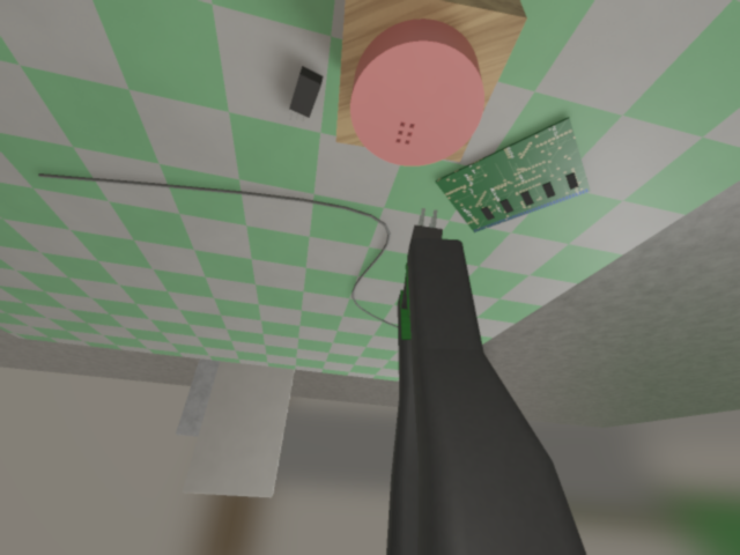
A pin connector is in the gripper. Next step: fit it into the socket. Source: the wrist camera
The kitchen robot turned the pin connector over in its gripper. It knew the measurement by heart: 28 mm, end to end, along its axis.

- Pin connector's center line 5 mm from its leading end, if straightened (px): (427, 229)
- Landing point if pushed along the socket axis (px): (423, 130)
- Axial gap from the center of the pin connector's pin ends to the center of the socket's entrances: 41 mm
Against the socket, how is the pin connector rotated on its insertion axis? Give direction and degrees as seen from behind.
Anticlockwise 7°
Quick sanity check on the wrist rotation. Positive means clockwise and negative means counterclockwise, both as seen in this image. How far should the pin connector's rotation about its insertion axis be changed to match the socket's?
7°
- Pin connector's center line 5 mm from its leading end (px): (425, 230)
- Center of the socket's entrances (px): (404, 133)
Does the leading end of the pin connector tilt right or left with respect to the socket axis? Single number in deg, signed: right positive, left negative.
7
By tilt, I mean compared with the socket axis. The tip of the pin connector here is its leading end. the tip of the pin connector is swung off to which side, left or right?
right
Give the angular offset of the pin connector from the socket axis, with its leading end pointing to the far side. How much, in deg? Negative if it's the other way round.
-5
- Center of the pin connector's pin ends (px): (427, 216)
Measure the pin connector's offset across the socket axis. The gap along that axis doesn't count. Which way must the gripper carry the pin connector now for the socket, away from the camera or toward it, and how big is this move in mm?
Away from the camera, 1 mm.
